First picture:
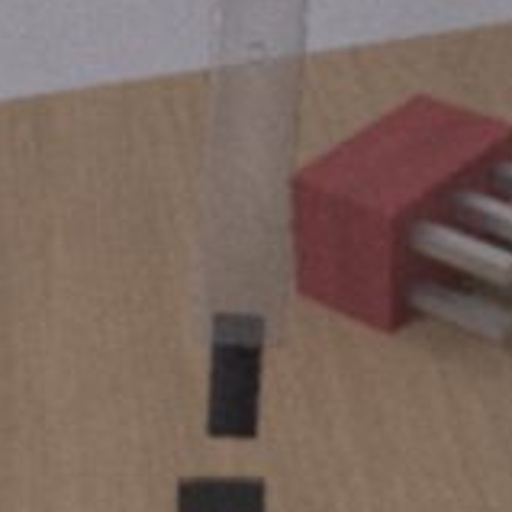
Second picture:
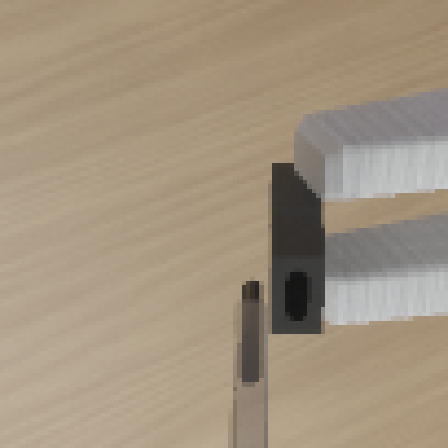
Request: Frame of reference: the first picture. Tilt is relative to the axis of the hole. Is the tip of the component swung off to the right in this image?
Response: No.
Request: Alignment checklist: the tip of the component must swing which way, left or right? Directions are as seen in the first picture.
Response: right
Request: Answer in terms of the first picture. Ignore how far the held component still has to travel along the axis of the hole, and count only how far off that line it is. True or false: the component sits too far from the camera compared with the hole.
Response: True
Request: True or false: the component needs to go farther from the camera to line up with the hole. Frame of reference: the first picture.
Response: False
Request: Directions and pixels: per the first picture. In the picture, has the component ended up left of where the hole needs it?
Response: No
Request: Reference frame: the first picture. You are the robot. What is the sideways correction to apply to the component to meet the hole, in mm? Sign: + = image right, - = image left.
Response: -1.0 mm
